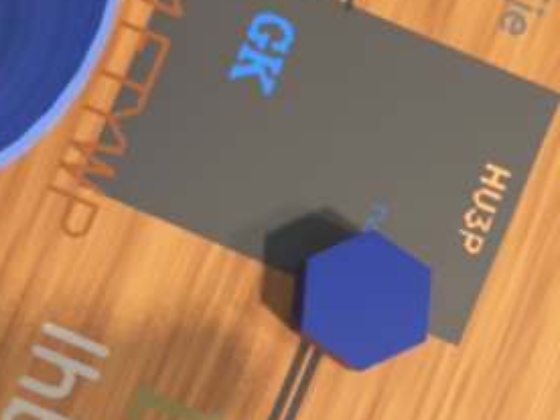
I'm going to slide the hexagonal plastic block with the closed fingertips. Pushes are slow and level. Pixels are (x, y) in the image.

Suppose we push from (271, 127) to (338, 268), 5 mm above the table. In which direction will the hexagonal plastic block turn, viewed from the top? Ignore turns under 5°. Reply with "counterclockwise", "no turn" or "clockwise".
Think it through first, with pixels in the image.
In the image, it goes mostly down.
The center of mass is at (359, 300). Projected to the push's height, it's at (355, 301).
The push's line passes through the center of mass.
Pushing down, through the center of mass, slides it with almost no turn.
Answer: no turn
